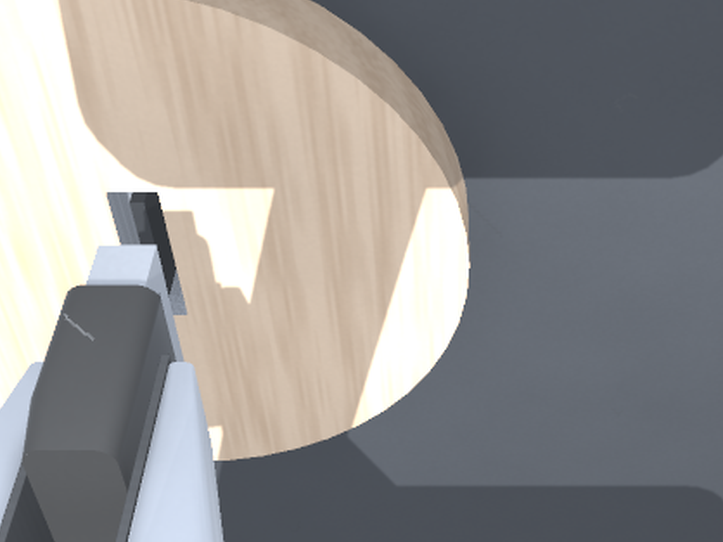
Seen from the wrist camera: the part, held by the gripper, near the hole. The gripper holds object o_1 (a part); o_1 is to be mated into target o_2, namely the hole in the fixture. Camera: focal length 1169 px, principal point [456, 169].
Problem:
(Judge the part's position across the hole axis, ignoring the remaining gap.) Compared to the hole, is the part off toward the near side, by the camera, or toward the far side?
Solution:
Toward the near side, 13.5 mm.
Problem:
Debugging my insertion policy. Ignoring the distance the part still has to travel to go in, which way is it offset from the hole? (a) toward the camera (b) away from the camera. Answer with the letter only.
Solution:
a
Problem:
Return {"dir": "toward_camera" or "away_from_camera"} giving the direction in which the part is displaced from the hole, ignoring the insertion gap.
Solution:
{"dir": "toward_camera"}
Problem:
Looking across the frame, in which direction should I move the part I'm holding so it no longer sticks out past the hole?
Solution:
To the left.
